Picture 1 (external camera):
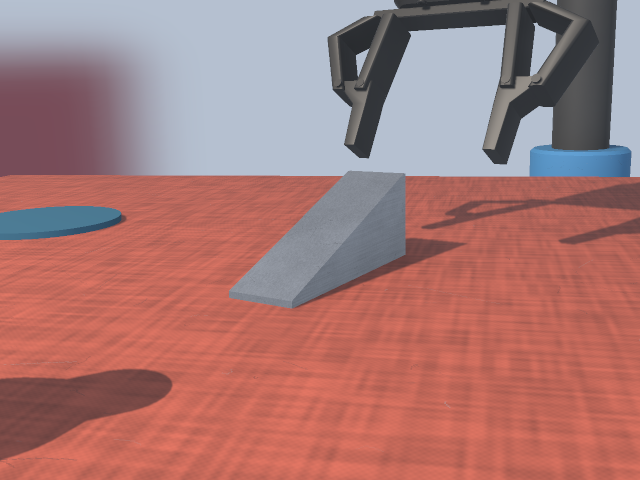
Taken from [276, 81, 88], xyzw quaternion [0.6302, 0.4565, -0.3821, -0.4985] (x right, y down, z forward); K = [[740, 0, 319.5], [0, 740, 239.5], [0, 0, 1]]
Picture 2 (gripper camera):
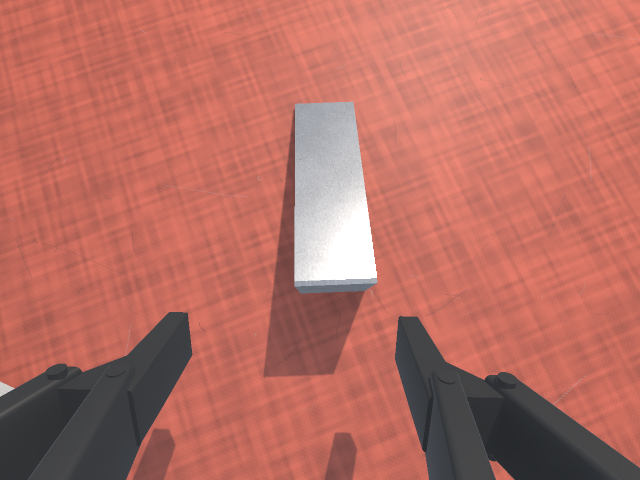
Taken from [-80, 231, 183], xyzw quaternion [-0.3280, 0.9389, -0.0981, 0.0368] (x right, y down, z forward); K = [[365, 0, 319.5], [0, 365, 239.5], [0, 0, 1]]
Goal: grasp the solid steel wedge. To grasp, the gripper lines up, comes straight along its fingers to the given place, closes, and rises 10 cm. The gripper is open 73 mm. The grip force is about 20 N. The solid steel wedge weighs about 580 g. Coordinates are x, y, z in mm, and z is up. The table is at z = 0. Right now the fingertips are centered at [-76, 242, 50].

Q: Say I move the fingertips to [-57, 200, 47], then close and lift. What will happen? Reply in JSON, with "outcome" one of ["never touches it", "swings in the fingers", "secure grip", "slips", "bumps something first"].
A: {"outcome": "never touches it"}

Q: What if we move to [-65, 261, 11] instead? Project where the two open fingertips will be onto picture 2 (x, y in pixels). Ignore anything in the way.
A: [172, 347] and [334, 350]

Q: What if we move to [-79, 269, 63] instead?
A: [121, 414] and [360, 419]

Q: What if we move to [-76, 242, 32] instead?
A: [205, 332] and [387, 336]
